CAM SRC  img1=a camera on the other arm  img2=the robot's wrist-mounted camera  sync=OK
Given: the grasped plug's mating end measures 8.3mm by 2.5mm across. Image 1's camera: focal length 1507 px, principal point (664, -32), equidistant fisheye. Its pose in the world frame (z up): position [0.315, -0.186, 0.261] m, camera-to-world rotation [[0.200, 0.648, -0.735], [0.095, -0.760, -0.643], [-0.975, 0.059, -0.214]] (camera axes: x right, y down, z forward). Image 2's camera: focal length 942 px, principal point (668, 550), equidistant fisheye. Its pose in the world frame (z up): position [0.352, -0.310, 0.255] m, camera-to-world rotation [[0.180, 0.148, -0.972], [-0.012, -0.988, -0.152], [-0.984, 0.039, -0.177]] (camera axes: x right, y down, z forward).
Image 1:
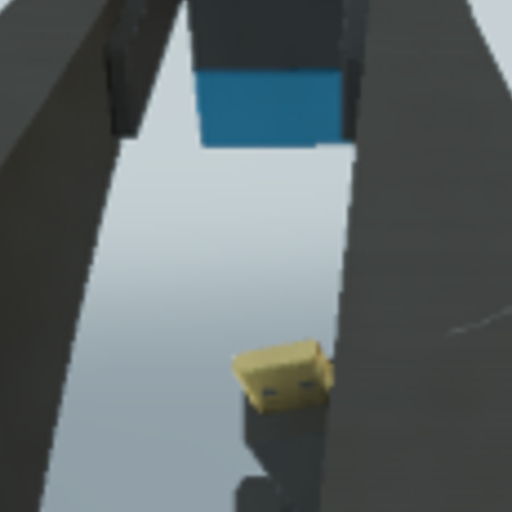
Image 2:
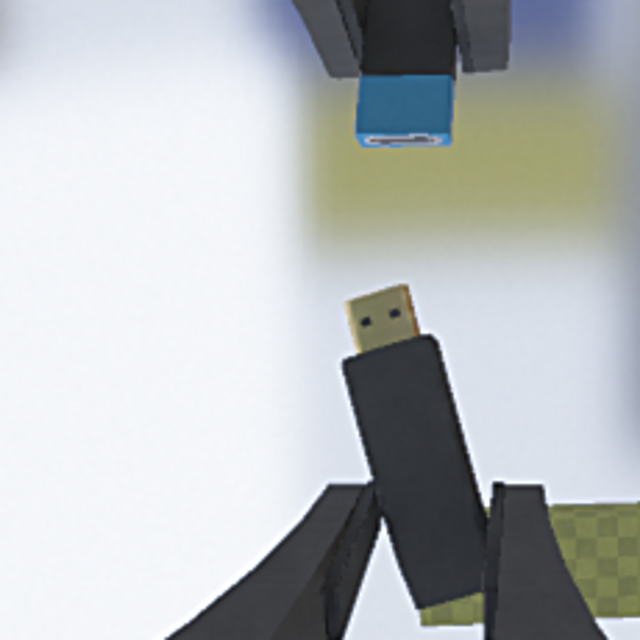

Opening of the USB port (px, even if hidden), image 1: (277, 117)
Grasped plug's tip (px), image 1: (274, 355)
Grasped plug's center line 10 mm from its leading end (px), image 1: (311, 416)
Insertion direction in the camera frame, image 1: [0.13, -0.76, -0.63]
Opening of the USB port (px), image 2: (403, 140)
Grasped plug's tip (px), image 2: (375, 292)
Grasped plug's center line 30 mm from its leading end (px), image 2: (440, 531)
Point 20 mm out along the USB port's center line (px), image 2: (395, 288)
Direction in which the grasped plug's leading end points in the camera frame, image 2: [-0.25, -0.95, -0.17]
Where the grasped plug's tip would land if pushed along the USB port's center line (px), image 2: (384, 123)
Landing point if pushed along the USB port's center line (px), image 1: (258, 192)
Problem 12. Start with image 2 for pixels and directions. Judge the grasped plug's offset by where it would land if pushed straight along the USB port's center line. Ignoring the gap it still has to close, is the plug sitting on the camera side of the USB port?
Yes
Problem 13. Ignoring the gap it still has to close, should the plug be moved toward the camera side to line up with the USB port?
No
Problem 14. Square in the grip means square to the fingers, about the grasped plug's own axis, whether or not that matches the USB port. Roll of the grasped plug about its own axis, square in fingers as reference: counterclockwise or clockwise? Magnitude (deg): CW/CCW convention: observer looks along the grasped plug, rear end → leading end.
0 degrees
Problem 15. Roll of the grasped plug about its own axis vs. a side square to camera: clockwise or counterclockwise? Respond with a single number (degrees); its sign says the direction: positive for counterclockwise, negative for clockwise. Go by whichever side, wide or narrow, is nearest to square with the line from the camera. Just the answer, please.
7
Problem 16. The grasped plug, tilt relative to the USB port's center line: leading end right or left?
Left
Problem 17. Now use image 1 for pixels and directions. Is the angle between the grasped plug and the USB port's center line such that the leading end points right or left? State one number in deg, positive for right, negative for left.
-16
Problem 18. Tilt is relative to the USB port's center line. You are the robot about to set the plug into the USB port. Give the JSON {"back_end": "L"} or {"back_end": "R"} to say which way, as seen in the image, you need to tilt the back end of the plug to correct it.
{"back_end": "L"}
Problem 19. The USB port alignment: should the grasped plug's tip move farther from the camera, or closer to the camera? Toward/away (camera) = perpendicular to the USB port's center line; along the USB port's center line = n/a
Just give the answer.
Farther
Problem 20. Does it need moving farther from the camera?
Yes.
